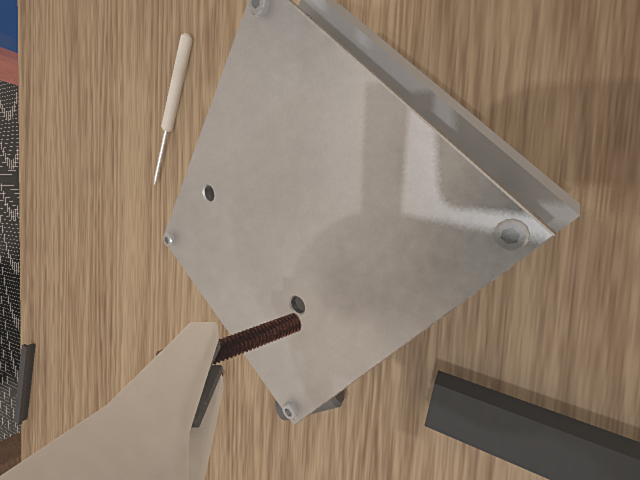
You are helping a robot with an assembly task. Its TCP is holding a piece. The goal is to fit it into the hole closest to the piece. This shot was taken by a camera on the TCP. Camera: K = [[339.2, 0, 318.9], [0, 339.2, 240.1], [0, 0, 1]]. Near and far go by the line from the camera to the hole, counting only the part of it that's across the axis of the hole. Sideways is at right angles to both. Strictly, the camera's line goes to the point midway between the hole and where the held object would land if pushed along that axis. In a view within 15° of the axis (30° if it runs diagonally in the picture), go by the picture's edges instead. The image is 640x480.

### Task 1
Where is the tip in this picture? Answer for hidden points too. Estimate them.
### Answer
[296, 321]
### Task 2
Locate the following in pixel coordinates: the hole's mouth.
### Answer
[296, 305]
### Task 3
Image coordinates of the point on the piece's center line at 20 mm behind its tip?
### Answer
[234, 345]
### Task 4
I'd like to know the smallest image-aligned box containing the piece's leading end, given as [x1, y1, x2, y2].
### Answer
[291, 312, 301, 331]
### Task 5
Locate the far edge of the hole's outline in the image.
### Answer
[291, 308]
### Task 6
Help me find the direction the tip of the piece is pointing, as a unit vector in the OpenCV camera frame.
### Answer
[0.80, -0.18, 0.57]
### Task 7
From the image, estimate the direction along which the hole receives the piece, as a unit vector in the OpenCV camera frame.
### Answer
[0.59, -0.23, 0.77]
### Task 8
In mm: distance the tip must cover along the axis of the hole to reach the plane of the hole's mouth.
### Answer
11.4 mm
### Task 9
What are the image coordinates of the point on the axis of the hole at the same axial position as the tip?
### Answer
[274, 318]
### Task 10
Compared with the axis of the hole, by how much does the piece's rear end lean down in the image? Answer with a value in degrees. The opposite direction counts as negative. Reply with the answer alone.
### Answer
-10
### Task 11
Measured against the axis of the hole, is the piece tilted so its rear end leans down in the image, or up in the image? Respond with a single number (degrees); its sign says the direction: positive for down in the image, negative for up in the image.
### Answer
-10
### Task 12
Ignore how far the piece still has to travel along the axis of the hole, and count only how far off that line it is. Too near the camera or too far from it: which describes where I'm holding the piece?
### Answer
Too near the camera.
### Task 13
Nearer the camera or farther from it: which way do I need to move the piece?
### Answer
Farther from it.
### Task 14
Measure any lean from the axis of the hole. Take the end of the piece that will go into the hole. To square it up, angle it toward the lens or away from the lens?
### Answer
Away from the lens
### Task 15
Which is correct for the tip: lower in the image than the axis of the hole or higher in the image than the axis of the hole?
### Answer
Lower
